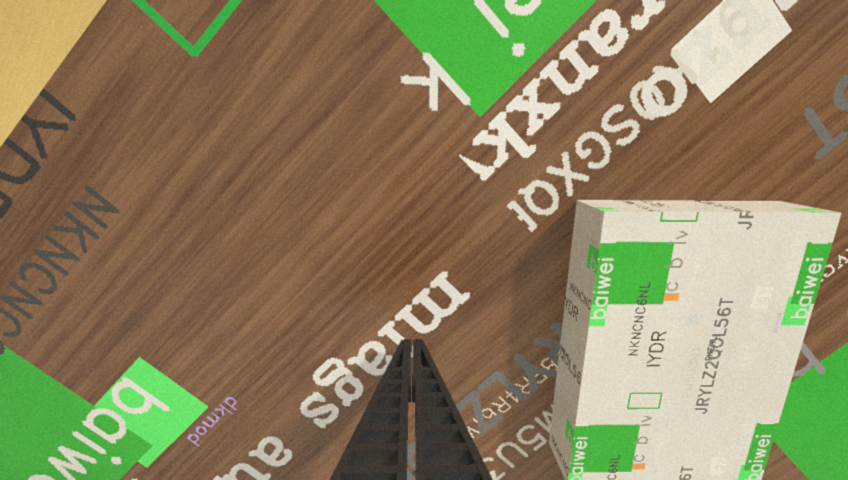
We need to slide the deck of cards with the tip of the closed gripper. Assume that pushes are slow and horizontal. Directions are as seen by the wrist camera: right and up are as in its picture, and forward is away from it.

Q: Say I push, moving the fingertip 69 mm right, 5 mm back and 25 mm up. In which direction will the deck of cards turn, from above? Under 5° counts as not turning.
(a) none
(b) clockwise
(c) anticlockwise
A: b

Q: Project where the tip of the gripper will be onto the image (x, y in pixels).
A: [629, 271]
